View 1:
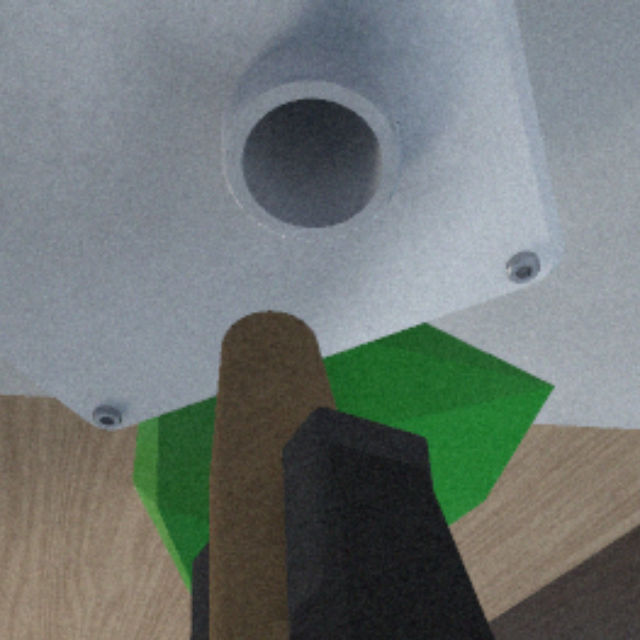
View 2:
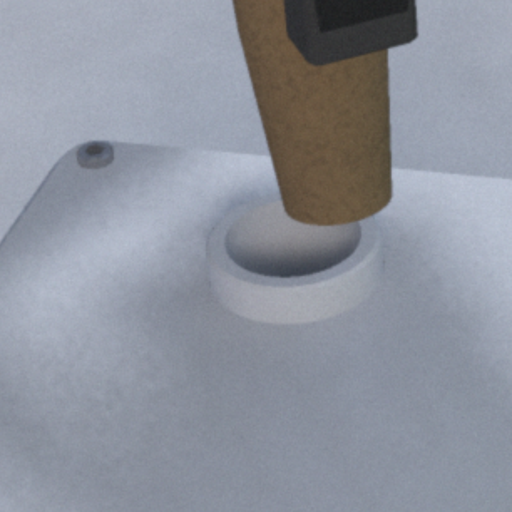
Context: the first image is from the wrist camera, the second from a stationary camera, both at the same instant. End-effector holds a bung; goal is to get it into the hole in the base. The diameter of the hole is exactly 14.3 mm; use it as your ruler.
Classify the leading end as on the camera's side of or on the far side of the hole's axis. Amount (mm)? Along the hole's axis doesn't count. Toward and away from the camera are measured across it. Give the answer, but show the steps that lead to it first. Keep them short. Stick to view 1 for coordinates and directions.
View 1: leading end at x=270, y=350, hole at x=313, y=168
View 2: leading end at x=338, y=199, hole at x=293, y=237
Let g be the gap along the axis, d the offset away from view 1's camera, and s the offset to the right in view 1
s ≈ -5.4 mm
In view 1 it looks 17.2 mm out along the axis: 0.6 g + 0.8 d + 0.04 s = 17.2
In view 2 it looks 3.1 mm out along the axis: 0.82 g - 0.41 d + 0.39 s = 3.1
Solving: g = 12.5 mm, d = 12.4 mm
=> far side, 12.4 mm
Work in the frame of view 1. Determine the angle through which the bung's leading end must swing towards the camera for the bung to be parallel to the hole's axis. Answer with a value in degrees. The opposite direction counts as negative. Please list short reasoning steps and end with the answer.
If it were straight, the bung would be seen about 48° from end-on
It's seen about 41° from end-on
Its tail end leans 48 - 41 = 7° towards the camera, so its leading end points away from the camera
=> 7
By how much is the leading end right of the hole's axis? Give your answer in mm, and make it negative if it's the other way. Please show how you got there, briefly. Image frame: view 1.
Leading end at x=270, y=350, hole at x=313, y=168
Gap along the axis ≈ 12.5 mm
Pushed straight in, it lands at x=267, y=266
Its miss has a component of 49.5 px left
Scale that way ≈ 9.2 px/mm
Offset = 49.5 / 9.2 = 5.4 mm
=> -5.4
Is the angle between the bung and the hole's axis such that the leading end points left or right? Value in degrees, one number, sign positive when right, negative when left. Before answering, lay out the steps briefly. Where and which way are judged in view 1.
Leading end at x=270, y=350
10 mm back along its center line: x=276, y=417
If it were straight, that would be at x=272, y=425
The difference has a component of 5.0 px right
At about 9.73 px/mm, that's 5.0 / 9.73 = 0.5 mm
Its tail end leans asin(0.5 / 10) = 3° that way, so its leading end points left
=> -3
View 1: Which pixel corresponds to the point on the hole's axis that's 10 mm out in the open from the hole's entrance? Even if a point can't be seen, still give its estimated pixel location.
x=318, y=239
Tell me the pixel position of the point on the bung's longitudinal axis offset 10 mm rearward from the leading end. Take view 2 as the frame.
x=324, y=106
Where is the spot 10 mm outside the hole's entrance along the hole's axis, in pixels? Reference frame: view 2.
x=284, y=156
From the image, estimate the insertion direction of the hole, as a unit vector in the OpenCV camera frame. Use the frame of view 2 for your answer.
[0.07, 0.85, 0.52]
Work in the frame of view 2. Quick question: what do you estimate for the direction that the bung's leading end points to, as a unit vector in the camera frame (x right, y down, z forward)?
[0.12, 0.90, 0.41]
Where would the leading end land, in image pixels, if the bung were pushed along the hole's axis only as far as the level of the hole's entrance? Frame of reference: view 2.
x=347, y=304
